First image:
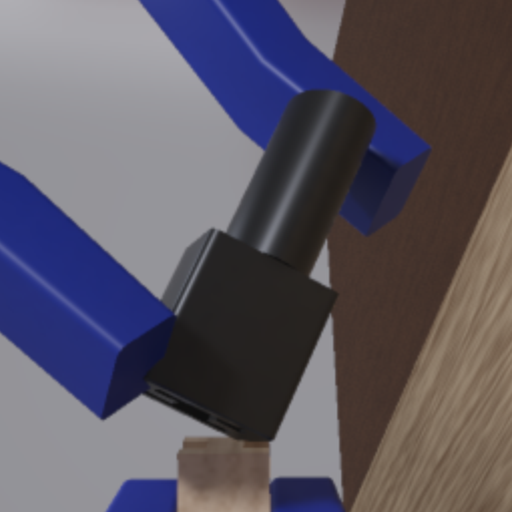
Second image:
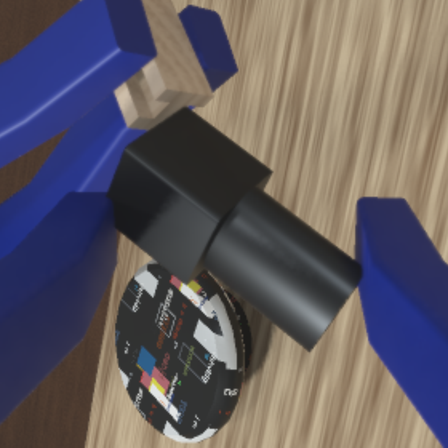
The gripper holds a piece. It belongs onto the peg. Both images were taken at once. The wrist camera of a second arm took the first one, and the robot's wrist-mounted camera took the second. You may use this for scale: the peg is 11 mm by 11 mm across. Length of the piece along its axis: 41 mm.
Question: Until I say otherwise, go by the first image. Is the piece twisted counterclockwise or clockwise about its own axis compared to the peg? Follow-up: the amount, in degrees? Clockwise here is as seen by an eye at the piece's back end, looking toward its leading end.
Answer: counterclockwise, 14 degrees

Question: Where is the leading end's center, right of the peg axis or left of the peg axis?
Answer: left

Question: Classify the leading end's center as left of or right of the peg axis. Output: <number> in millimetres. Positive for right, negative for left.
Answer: -4

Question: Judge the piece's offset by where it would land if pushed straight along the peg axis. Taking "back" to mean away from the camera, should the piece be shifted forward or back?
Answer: back

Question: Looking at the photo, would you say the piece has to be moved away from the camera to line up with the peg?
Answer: Yes

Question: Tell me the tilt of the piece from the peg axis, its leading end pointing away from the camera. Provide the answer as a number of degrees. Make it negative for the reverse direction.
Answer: -16

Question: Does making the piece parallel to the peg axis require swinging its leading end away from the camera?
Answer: yes

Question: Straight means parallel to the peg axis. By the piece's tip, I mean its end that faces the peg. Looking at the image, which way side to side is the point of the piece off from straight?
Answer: Left

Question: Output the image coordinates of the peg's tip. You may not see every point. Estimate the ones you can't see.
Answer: (225, 444)

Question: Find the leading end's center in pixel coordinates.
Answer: (193, 411)

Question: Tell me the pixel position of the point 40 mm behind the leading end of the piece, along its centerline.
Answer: (327, 125)

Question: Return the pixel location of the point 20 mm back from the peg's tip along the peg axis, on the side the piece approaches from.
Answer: (222, 284)

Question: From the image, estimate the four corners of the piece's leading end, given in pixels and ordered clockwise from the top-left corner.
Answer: (118, 383), (139, 376), (275, 443), (238, 441)

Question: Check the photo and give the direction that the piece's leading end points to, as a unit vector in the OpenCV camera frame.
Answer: [-0.41, 0.88, -0.24]

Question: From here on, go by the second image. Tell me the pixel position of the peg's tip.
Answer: (171, 112)

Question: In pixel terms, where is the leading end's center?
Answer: (142, 159)

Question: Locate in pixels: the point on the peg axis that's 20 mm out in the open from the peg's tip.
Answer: (213, 213)

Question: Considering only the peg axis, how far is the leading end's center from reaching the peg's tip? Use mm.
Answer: 5 mm

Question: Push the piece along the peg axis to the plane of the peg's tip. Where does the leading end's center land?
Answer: (133, 133)

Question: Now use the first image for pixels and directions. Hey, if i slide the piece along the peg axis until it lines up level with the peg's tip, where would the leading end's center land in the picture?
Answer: (193, 456)
